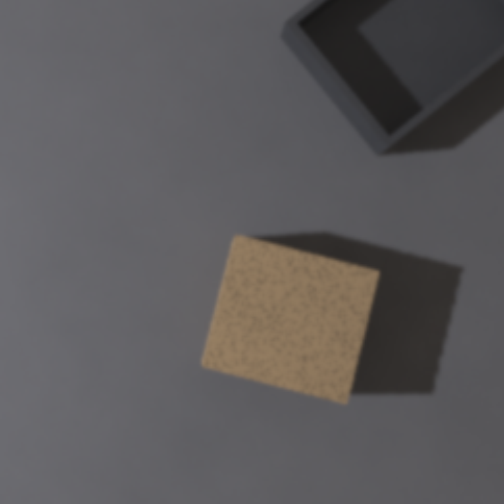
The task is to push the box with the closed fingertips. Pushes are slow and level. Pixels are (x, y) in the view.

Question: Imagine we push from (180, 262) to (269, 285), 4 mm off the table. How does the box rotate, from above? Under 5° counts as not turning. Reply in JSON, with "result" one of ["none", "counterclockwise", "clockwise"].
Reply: {"result": "clockwise"}

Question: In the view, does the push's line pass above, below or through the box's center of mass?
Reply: Above it

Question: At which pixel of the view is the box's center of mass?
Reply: (287, 317)

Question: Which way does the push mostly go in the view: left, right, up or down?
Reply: right
